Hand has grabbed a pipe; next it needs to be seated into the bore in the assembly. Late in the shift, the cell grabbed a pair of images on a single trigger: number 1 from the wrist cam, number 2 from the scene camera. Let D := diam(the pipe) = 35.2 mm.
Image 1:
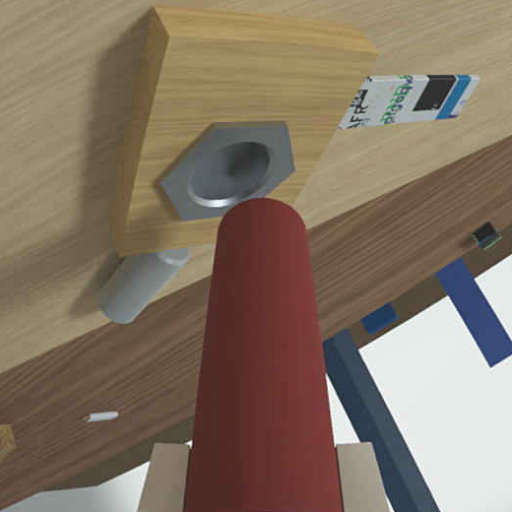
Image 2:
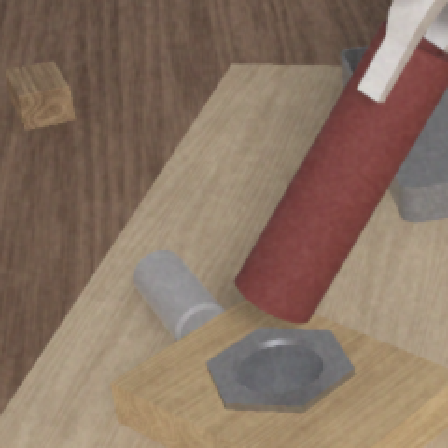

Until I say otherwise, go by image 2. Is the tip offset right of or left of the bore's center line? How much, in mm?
Right, 0.2 mm
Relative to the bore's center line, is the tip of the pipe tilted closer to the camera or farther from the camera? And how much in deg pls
Closer, 7°
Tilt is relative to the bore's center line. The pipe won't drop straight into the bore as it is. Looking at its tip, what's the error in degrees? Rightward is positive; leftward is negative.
-34°
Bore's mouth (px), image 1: (232, 176)
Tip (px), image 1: (262, 237)
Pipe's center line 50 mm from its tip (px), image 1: (262, 322)
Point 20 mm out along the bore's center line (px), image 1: (250, 212)
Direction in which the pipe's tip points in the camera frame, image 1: [-0.01, -0.56, 0.83]
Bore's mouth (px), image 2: (280, 365)
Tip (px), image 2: (272, 299)
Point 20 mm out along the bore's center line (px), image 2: (275, 325)
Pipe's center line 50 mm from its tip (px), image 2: (331, 198)
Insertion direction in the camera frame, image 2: [0.01, 0.88, 0.48]
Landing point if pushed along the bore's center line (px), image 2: (280, 364)
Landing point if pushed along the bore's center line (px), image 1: (231, 176)
